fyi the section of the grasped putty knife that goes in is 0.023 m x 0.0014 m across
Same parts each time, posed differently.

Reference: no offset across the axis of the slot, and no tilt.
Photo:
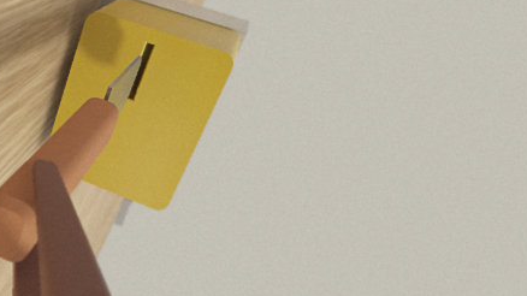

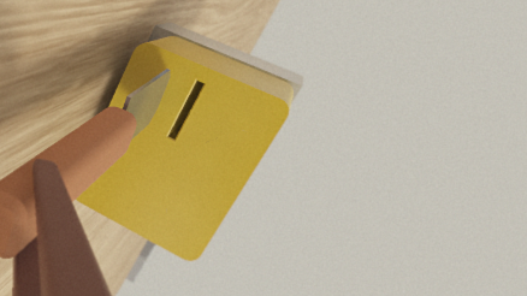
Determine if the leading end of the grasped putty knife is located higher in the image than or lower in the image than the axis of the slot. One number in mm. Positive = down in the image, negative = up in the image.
-6.4
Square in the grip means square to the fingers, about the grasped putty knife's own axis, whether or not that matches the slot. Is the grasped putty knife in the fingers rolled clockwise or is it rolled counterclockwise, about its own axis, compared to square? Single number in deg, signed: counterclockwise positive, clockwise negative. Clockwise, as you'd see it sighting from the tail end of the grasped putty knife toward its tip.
0
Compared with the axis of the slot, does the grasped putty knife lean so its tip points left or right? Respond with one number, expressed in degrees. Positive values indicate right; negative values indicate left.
2

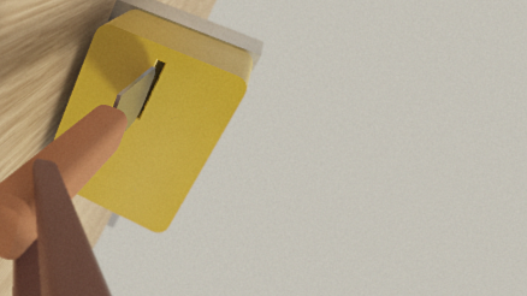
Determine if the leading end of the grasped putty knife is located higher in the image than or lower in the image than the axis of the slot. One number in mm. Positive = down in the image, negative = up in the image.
0.0
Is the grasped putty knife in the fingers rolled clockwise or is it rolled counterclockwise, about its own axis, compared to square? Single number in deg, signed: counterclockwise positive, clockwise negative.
0
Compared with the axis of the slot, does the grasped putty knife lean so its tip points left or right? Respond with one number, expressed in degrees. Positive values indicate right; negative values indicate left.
2

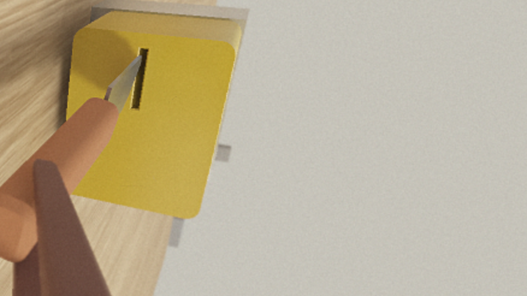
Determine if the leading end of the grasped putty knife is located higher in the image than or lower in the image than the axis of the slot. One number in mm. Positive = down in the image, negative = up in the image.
-0.2
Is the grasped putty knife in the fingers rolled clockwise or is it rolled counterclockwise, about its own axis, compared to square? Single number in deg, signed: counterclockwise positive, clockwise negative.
0
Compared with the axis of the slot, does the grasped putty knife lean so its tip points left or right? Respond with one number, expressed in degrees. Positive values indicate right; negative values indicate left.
0
